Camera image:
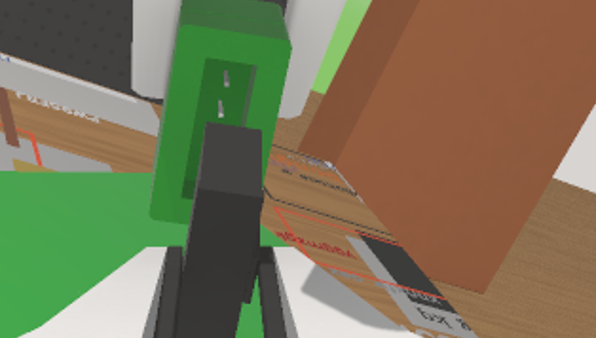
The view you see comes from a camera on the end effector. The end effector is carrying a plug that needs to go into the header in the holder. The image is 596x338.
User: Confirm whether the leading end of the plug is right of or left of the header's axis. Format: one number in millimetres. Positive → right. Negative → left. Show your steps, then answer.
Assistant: Leading end at (220, 199), header at (218, 133)
Gap along the axis ≈ 26.5 mm
Pushed straight in, it lands at (217, 133)
Its miss has a component of 1.0 px left
Scale that way ≈ 5.54 px/mm
Offset = 1.0 / 5.54 = 0.2 mm
Final answer: -0.2
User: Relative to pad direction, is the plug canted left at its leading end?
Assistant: No
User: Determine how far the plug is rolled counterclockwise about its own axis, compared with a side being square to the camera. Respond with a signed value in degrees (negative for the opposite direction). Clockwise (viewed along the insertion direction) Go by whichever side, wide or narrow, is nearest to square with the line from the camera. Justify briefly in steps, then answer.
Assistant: Across its leading end, its midline runs from (193, 195) to (247, 202)
Square to the camera, that would run from (193, 197) to (247, 200)
So it's rolled about 5° clockwise
Final answer: -5
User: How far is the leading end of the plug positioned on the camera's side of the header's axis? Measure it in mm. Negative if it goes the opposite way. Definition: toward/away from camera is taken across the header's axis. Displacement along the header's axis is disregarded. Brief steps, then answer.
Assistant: Leading end at (220, 199), header at (218, 133)
Gap along the axis ≈ 26.5 mm
Pushed straight in, it lands at (217, 133)
Its miss has a component of 0.1 px closer to the camera
Scale that way ≈ 5.11 px/mm
Offset = 0.1 / 5.11 = 0.0 mm
Final answer: 0.0
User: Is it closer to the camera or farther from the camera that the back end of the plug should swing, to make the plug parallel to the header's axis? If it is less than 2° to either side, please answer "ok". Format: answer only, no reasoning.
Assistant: Closer
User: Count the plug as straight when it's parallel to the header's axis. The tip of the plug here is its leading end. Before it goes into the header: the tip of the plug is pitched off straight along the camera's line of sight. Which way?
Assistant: Toward the lens
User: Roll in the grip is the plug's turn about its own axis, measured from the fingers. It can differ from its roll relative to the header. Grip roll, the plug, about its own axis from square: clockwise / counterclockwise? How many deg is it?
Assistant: Clockwise, 9°
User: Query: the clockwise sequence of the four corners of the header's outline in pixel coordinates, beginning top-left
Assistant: (205, 57), (257, 65), (229, 205), (180, 197)
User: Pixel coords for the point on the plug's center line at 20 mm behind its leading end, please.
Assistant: (215, 276)
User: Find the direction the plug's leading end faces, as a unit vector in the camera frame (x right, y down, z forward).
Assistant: [0.04, -0.50, 0.86]
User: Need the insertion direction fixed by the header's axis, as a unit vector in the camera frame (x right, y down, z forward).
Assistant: [-0.02, -0.40, 0.91]
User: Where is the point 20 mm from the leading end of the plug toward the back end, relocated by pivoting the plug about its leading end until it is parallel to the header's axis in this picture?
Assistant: (223, 263)
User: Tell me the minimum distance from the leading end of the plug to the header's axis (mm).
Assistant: 0.2 mm
